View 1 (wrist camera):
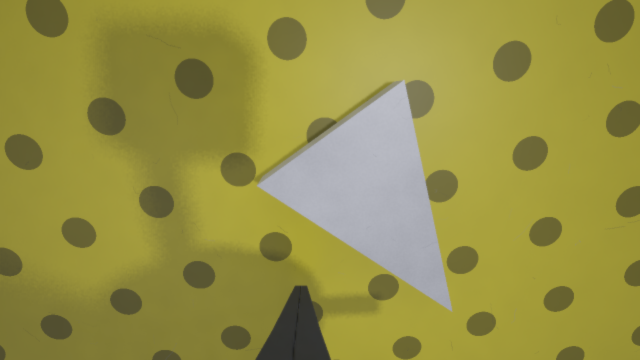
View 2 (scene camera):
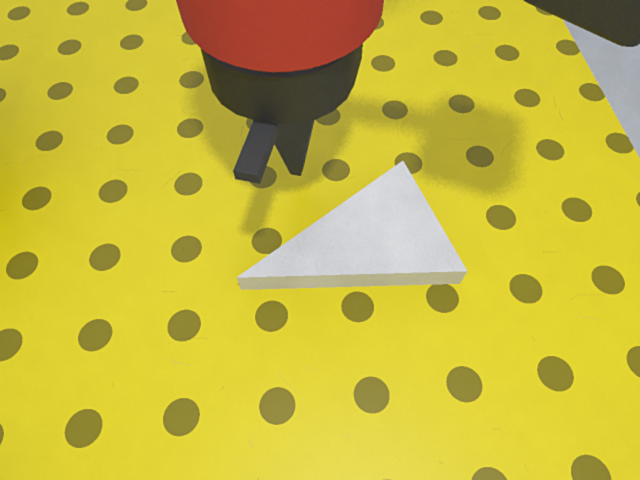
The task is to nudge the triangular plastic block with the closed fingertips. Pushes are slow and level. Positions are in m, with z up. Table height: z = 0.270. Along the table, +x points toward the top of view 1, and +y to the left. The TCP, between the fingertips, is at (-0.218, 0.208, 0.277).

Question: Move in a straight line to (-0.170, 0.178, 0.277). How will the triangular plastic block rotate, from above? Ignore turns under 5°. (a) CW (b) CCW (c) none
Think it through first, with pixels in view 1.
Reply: The push goes from (301, 289) to (369, 196).
In view 1, it goes mostly up.
The center of mass is at (371, 196).
The push's line passes through the center of mass.
Pushing up, through the center of mass, slides it with almost no turn.
Answer: c
